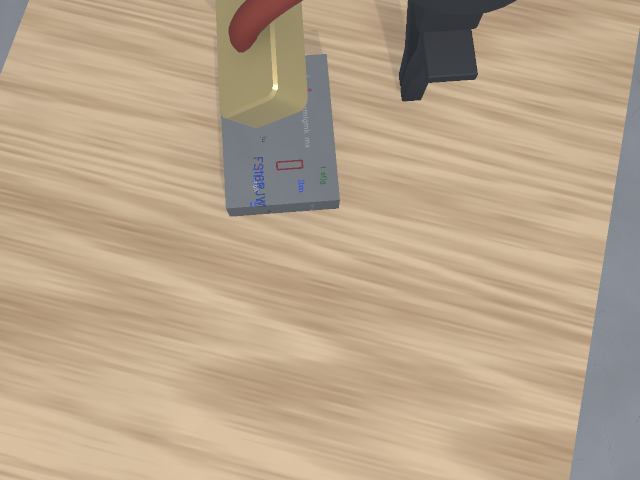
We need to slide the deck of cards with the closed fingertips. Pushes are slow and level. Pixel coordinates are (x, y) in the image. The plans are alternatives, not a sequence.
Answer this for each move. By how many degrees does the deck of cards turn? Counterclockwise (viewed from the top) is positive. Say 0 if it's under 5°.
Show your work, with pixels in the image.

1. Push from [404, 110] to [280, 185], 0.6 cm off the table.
Center of mass: [278, 134]
Looking along the push, its line passes 2.6 cm left of the center of mass.
Pushing on the left turns it clockwise.
Answer: -36

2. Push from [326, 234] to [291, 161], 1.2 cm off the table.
Center of mass: [278, 134]
The line of the push goes through the center of mass.
That leaves almost no lever to turn it.
Answer: 0

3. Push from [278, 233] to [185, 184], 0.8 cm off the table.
Center of mass: [278, 134]
Looking along the push, its line passes 5.1 cm left of the center of mass.
Pushing on the left turns it clockwise.
Answer: -26
